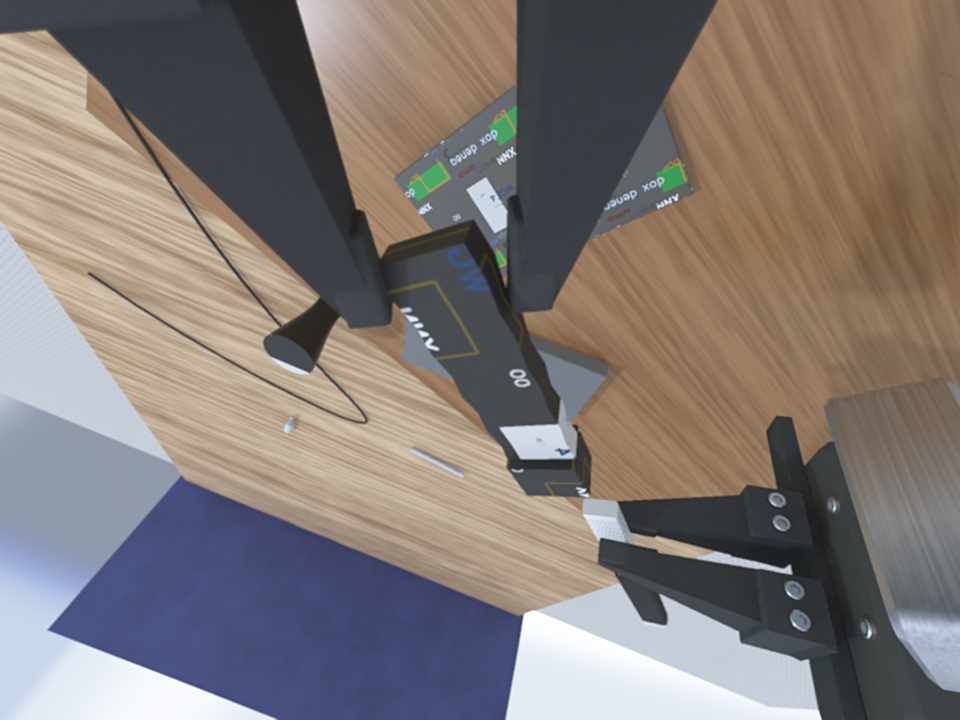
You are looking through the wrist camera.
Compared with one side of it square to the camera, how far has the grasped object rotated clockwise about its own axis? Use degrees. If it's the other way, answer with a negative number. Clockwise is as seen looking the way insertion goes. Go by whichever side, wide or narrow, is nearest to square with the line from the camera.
+33.1
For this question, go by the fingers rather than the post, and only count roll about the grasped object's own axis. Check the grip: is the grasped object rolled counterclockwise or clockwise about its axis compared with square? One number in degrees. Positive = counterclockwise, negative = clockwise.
-17.7
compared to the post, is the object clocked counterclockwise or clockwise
counterclockwise
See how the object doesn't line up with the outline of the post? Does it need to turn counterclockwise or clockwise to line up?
clockwise
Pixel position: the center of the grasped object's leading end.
(558, 475)
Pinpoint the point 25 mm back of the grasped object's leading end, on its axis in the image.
(532, 430)
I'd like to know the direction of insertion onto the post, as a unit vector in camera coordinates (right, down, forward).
[0.40, 0.65, 0.64]
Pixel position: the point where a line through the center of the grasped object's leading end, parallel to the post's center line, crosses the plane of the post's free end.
(580, 512)
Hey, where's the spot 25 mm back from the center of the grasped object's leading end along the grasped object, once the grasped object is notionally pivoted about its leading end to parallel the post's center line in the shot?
(532, 430)
